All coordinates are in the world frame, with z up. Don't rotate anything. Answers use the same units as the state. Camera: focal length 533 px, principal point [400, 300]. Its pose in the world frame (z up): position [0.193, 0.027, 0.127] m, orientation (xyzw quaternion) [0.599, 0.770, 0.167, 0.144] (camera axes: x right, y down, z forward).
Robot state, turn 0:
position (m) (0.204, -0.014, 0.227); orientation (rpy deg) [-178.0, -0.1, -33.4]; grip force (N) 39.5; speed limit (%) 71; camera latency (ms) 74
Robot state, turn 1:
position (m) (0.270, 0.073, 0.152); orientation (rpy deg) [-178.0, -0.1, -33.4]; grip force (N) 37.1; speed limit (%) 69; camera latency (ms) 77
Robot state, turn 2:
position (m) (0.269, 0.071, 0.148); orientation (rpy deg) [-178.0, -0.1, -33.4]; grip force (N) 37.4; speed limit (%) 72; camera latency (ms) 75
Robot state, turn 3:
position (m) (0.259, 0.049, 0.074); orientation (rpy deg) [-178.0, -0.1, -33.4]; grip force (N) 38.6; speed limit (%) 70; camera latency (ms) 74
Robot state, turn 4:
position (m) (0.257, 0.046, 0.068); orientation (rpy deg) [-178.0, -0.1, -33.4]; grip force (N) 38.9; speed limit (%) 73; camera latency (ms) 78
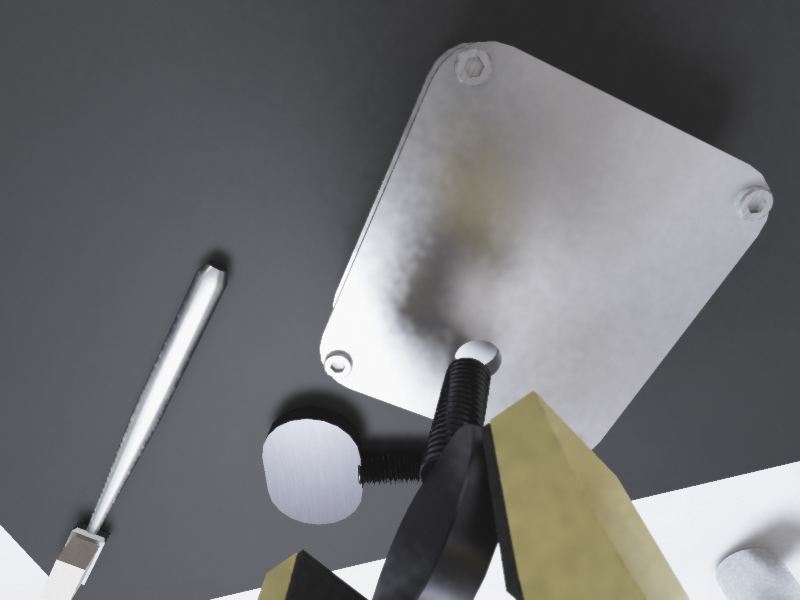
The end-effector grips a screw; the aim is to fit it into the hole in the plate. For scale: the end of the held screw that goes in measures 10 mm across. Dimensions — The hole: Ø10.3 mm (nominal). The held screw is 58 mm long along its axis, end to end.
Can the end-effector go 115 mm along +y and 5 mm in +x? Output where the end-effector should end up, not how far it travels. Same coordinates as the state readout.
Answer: (0.262, 0.161, 0.068)
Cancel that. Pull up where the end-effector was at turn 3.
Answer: (0.259, 0.049, 0.074)
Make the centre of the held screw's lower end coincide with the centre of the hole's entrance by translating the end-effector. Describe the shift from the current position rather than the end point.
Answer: (-0.003, 0.001, -0.001)
